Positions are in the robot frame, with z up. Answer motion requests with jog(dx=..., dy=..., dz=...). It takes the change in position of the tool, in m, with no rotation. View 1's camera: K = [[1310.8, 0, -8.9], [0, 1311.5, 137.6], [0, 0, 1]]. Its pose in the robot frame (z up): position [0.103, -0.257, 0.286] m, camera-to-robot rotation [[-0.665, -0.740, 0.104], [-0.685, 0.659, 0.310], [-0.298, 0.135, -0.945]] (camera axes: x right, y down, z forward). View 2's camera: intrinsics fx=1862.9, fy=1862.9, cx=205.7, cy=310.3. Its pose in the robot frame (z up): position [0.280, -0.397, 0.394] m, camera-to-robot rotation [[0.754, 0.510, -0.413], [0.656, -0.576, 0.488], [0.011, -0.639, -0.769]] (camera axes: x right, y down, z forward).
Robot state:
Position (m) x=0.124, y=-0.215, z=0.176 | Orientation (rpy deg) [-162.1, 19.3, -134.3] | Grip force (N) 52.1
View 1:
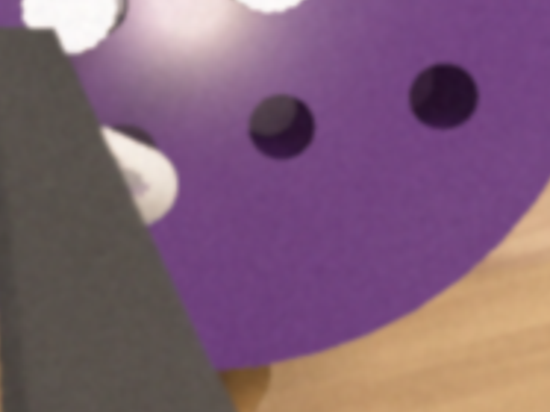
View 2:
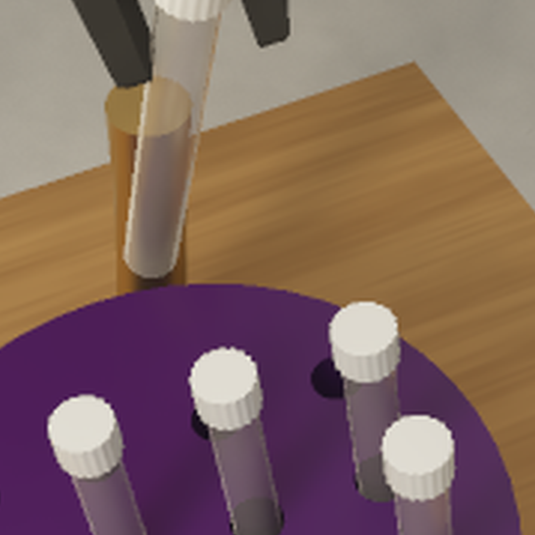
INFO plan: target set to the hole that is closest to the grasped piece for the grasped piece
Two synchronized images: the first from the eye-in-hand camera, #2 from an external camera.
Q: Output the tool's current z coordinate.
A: 0.176
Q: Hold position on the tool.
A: jog(dx=0.000, dy=0.000, dz=0.000)
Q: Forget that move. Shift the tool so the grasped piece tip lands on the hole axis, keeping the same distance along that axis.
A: jog(dx=0.000, dy=0.007, dz=0.001)
